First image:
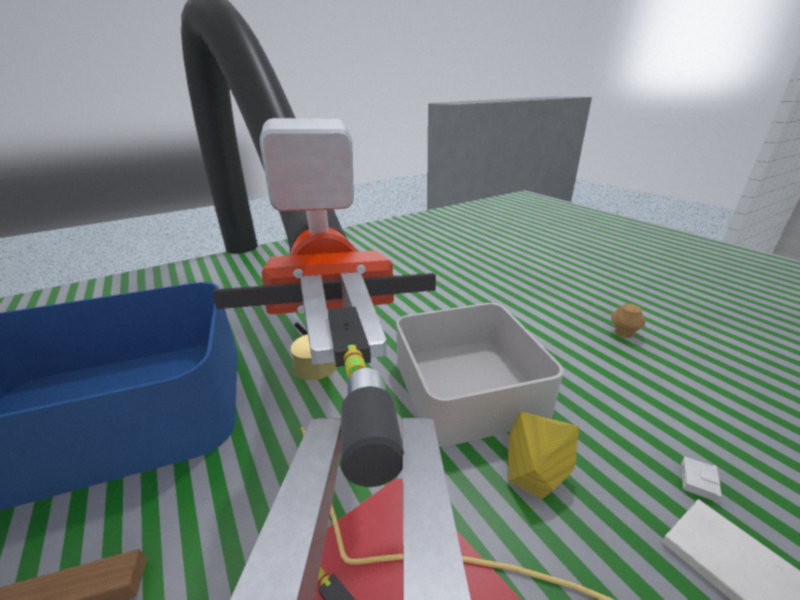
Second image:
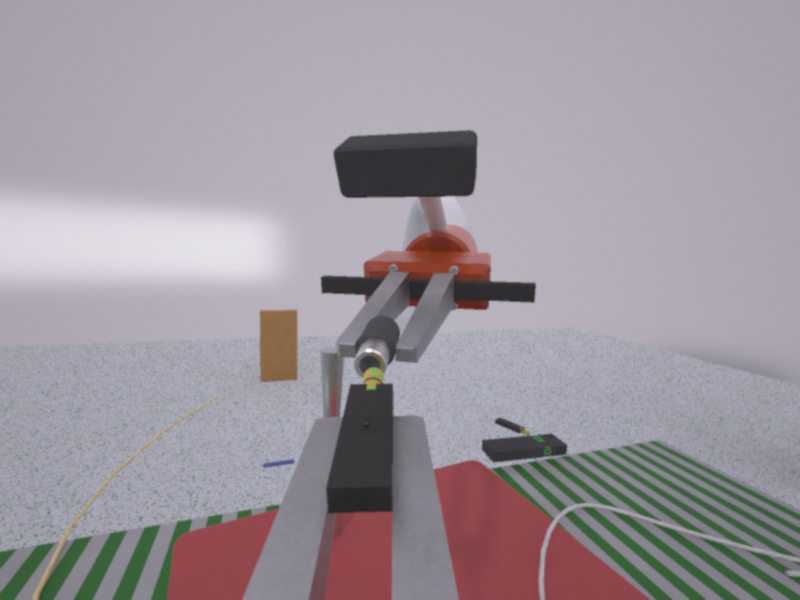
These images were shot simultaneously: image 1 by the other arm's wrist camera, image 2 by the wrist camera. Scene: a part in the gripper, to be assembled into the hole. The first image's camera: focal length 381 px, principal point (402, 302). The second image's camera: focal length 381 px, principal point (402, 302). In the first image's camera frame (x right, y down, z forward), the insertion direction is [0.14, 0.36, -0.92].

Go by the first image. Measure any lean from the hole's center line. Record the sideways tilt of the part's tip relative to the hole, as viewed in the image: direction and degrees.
Right, 5.7°
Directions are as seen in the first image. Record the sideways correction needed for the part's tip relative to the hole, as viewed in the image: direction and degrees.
Left, 5.7°
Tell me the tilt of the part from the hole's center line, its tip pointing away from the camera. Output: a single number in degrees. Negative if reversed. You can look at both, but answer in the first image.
-0.3
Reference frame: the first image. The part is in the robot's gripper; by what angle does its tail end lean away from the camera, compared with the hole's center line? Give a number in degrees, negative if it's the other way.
0.3
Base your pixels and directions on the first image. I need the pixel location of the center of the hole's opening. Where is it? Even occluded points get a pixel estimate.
(365, 383)
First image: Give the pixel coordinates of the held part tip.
(357, 373)
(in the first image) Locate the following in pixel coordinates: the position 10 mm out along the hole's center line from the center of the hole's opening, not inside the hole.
(363, 363)
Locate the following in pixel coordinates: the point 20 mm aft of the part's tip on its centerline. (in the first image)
(349, 341)
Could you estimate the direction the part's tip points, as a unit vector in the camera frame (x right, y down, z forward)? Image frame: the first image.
[0.24, 0.35, -0.91]
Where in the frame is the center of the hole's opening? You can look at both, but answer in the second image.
(369, 365)
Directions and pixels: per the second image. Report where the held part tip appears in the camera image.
(373, 376)
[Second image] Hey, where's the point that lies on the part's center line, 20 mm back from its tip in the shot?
(369, 417)
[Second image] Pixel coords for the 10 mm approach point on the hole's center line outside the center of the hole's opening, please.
(363, 381)
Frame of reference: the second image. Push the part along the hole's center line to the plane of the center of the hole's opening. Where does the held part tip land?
(377, 367)
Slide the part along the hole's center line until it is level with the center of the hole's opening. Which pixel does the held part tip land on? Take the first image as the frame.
(357, 385)
